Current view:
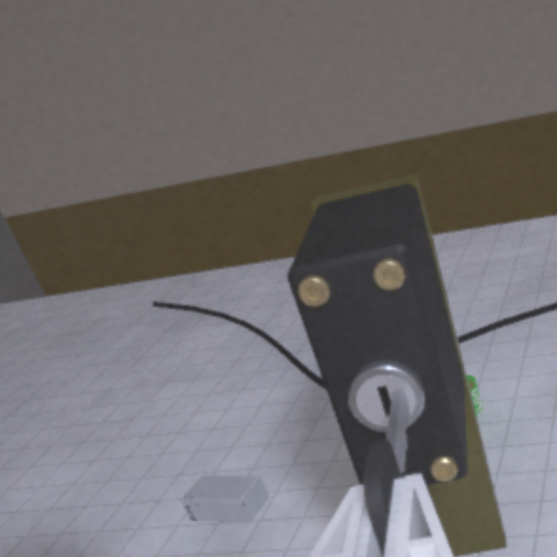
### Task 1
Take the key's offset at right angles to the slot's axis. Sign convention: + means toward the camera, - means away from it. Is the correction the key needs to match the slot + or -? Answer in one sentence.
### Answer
The correction is -.

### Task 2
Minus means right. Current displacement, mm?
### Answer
-4 mm

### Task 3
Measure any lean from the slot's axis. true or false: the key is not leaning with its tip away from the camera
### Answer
false
